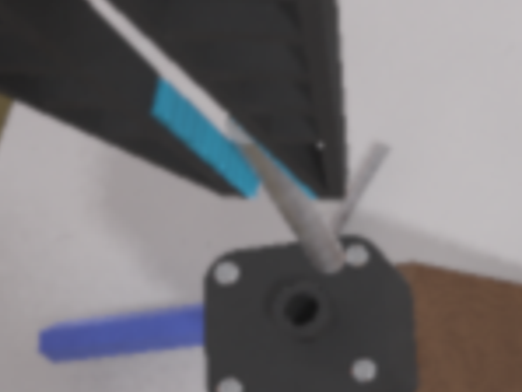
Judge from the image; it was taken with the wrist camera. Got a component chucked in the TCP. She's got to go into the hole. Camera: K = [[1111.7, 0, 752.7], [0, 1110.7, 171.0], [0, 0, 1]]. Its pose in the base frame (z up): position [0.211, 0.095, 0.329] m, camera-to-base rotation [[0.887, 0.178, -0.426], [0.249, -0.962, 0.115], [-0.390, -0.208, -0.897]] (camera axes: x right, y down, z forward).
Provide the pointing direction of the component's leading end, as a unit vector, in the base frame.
[-0.51, -0.26, -0.82]
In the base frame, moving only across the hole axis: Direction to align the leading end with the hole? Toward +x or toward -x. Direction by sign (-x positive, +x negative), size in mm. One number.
+9.8
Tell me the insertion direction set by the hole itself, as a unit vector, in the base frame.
[-0.44, -0.21, -0.87]
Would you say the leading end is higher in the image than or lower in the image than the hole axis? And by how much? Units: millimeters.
4.2 mm higher
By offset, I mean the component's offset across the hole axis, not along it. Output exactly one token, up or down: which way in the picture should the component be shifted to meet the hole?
down
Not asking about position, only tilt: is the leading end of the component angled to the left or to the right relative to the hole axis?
Left
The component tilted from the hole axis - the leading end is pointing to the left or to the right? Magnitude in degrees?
5.6 degrees left
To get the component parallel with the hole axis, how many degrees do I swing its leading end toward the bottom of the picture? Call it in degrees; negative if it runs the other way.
-1.8
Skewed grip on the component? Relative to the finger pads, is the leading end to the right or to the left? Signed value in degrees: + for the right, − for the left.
-8.8
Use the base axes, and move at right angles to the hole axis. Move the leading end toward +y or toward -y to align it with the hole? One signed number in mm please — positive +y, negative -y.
-7.0
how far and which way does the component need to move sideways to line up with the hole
13.0 mm left
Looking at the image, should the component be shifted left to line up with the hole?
Yes
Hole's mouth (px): (300, 308)
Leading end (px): (328, 258)
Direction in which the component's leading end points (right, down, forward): [-0.20, 0.33, 0.92]
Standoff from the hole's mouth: 29.9 mm
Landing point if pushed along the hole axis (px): (364, 290)
